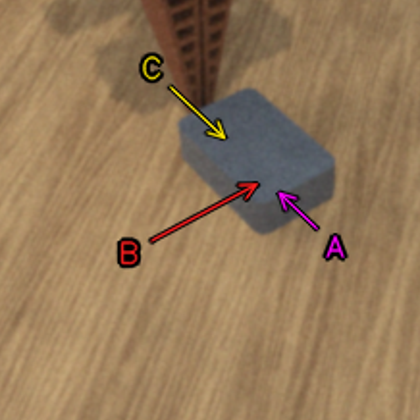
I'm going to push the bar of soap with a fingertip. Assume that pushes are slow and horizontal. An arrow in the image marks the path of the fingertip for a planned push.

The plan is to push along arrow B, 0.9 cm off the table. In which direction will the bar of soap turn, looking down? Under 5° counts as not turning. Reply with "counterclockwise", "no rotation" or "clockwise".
counterclockwise
